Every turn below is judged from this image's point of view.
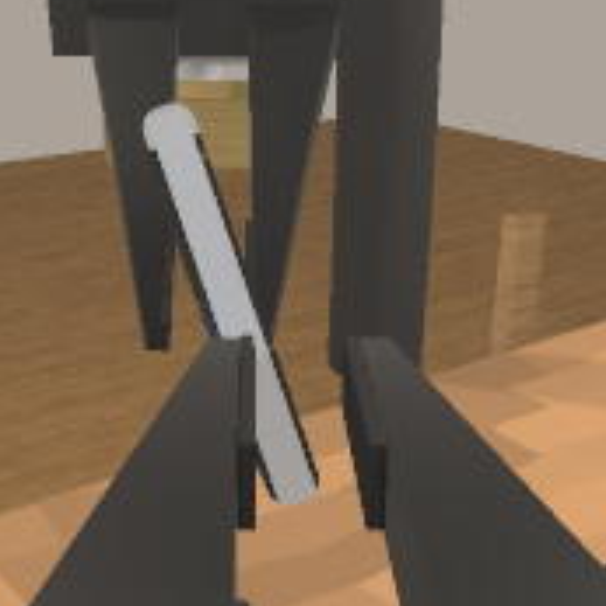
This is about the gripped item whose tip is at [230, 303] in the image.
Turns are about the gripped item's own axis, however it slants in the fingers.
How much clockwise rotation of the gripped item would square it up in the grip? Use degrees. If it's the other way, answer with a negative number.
20
